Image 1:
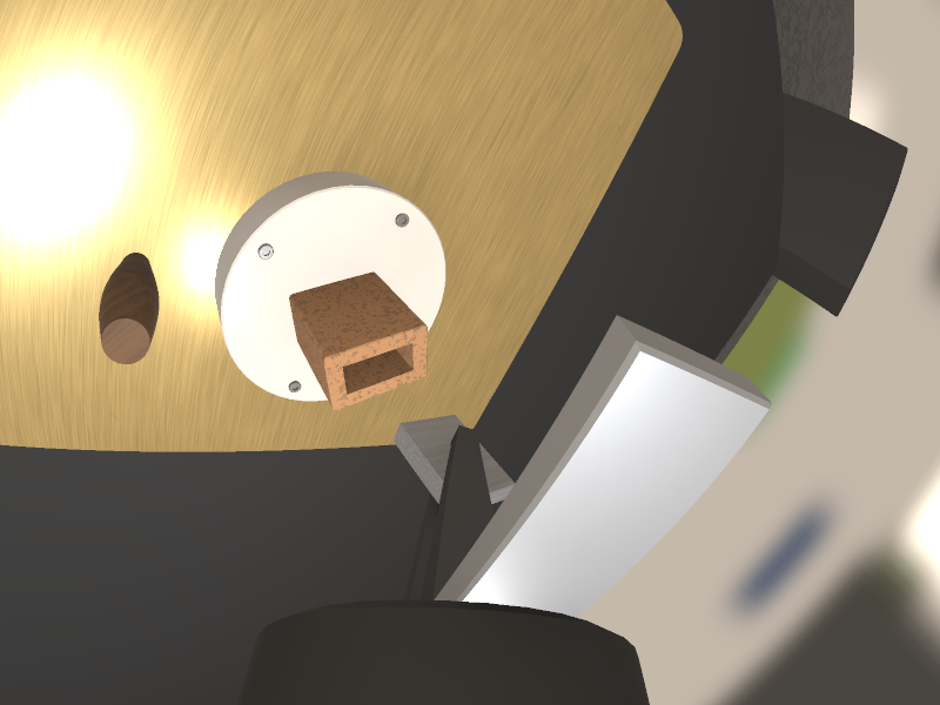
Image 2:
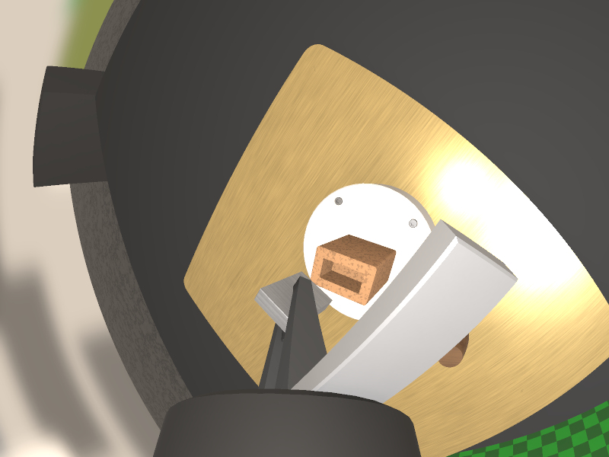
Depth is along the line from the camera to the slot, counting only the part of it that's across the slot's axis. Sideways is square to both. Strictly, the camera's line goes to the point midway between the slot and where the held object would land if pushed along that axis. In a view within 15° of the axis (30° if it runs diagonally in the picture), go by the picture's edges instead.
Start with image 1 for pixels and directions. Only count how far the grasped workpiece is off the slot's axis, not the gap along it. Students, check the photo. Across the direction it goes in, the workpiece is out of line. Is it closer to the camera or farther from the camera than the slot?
Farther

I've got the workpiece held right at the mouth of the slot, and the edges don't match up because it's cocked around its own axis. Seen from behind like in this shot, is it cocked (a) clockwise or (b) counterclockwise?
a

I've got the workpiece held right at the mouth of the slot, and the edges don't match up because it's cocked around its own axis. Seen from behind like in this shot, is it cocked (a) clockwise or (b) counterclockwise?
a

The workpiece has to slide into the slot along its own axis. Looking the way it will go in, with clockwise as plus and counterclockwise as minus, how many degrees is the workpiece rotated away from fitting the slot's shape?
+21°
